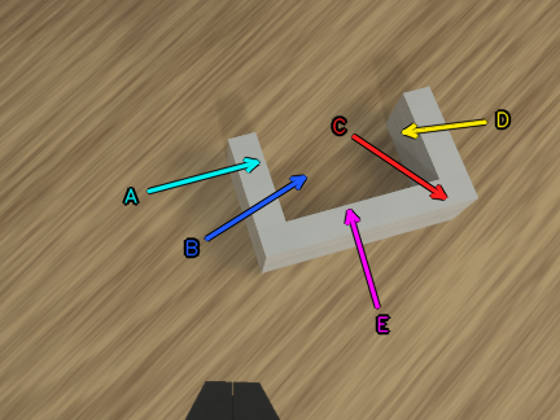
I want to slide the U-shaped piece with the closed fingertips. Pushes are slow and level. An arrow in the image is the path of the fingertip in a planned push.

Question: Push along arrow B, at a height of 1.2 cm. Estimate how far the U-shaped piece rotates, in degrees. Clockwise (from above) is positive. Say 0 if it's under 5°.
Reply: 11

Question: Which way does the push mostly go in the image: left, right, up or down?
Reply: right

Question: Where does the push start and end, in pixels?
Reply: From [207, 238] to [303, 177]
